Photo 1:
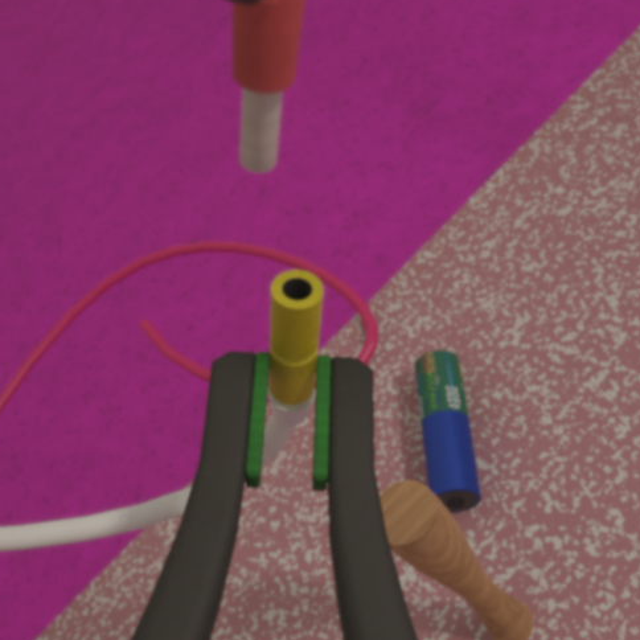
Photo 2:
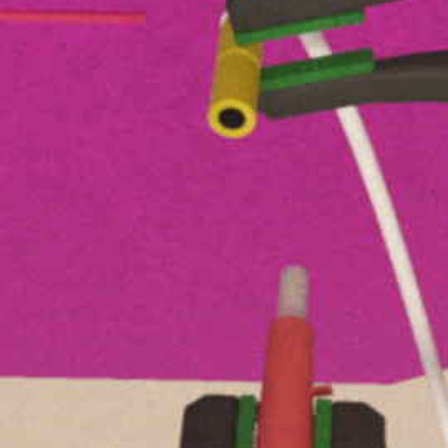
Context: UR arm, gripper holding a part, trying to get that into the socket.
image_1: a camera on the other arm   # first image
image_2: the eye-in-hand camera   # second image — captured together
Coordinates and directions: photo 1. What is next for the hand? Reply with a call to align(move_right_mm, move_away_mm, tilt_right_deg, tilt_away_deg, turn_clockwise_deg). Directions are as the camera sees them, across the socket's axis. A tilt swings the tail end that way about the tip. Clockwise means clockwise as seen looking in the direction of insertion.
align(5.0, 9.6, -3, 1, 0)

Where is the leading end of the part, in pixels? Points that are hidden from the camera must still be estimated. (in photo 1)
[258, 161]

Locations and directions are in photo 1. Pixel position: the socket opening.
[297, 289]

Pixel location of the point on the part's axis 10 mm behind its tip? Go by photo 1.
[263, 77]

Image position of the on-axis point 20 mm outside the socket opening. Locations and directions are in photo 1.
[303, 175]

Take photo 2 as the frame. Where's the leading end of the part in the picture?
[294, 275]

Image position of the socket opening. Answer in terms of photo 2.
[231, 118]

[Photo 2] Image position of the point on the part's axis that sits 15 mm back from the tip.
[289, 358]

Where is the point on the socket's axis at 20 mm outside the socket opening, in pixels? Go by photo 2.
[220, 210]

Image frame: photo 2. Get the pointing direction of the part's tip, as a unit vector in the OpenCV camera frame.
[0.02, -0.73, 0.68]

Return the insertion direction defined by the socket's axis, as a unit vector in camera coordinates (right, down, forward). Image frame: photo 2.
[0.02, -0.76, 0.65]

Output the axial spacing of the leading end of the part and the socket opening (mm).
30

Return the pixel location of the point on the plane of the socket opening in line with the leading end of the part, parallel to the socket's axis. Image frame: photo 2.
[302, 133]

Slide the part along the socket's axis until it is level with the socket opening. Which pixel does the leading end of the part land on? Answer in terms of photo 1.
[257, 343]

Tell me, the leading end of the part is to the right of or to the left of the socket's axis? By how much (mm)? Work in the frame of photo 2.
11 mm right

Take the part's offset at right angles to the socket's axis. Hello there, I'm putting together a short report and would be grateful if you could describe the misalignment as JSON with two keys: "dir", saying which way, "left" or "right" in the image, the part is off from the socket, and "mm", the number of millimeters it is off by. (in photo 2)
{"dir": "right", "mm": 11}

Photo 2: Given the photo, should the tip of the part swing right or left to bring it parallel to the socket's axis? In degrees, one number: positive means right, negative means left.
0

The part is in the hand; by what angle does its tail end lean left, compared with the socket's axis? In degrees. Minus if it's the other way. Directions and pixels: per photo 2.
0
